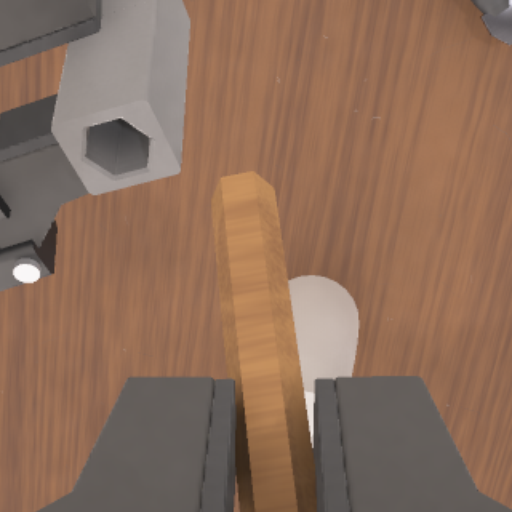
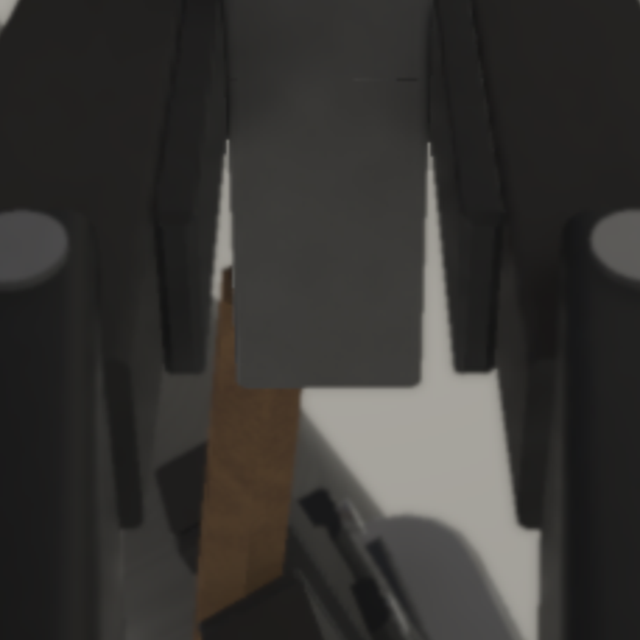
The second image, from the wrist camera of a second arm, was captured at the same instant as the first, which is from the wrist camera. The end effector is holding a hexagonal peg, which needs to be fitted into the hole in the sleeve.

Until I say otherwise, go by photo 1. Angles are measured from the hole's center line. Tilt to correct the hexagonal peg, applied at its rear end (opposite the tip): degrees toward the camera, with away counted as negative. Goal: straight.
4°
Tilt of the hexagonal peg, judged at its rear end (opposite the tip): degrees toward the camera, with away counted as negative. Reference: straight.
-4°
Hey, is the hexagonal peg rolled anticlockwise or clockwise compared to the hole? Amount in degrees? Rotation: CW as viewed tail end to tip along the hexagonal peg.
clockwise, 7°
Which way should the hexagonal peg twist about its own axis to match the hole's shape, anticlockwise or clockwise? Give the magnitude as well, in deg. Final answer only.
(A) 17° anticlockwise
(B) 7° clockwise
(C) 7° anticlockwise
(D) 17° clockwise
C
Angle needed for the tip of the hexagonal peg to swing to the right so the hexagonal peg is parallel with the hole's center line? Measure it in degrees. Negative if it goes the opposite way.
6
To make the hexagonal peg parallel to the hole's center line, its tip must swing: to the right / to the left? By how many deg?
right, 6°
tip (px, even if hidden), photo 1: (242, 191)
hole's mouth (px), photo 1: (117, 150)
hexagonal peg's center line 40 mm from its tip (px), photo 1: (275, 469)
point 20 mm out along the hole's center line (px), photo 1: (103, 258)
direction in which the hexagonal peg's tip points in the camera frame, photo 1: [-0.10, -0.85, 0.52]
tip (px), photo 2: (267, 279)
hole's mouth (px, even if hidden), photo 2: (328, 321)
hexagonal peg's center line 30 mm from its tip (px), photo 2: (242, 535)
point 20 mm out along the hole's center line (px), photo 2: (329, 535)
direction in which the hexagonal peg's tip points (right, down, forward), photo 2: [0.09, -0.87, -0.48]
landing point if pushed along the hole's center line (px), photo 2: (265, 195)
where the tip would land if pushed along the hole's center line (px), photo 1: (242, 150)
